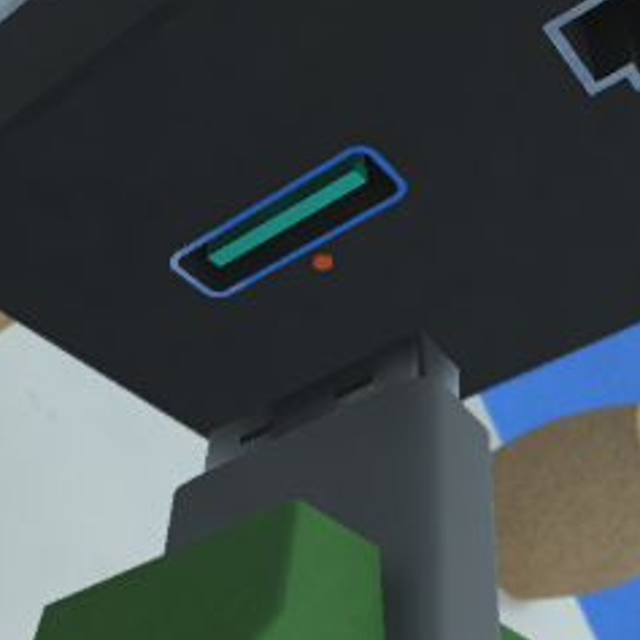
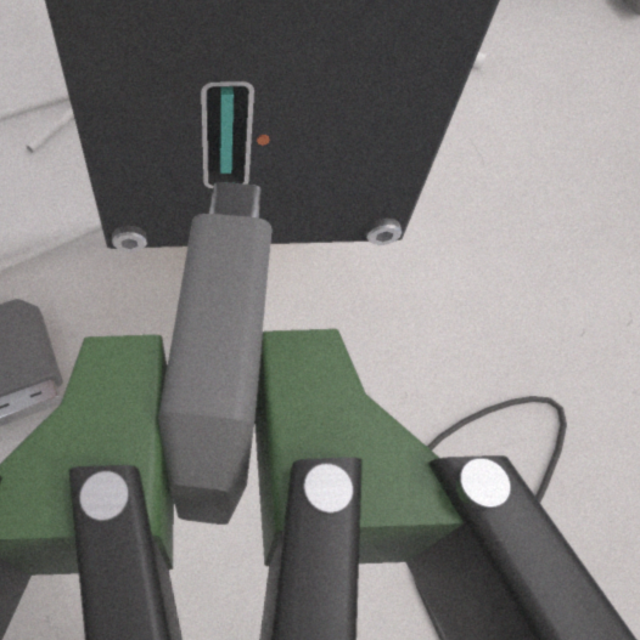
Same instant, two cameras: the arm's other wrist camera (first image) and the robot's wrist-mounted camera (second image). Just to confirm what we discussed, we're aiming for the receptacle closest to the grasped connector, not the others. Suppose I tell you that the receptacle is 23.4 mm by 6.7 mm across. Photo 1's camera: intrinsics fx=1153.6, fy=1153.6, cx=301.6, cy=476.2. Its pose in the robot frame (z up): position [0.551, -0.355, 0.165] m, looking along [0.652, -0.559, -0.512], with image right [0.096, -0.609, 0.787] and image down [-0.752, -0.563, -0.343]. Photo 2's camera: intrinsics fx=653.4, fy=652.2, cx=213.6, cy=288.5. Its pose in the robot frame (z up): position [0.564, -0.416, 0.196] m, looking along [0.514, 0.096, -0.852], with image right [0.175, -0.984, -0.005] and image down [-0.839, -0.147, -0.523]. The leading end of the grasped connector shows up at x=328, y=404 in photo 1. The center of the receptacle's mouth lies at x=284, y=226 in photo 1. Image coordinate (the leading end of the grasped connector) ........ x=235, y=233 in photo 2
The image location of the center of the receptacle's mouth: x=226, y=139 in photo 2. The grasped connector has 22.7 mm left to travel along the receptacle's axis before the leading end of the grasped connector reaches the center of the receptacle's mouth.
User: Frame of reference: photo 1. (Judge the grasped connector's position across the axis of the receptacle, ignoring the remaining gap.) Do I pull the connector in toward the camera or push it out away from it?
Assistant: Push it out away from the camera, 2.1 mm.

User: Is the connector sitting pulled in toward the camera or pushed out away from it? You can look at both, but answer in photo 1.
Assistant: Pulled in toward the camera, 2.1 mm.

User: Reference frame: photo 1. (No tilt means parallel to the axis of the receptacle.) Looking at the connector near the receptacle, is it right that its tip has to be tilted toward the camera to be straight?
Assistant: Yes
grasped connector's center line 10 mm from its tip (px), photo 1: x=322, y=497
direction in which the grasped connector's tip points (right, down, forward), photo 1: [0.06, -0.78, 0.62]
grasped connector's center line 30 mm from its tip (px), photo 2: x=211, y=430
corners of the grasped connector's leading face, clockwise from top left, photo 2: x=213, y=180, x=261, y=184, x=254, y=278, x=215, y=274
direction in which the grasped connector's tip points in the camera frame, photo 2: [0.12, -0.85, 0.52]
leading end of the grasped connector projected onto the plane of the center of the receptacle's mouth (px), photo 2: x=229, y=122
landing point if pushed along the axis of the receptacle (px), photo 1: x=318, y=210

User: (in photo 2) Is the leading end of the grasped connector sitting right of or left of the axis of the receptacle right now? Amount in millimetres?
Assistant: right, 0.6 mm
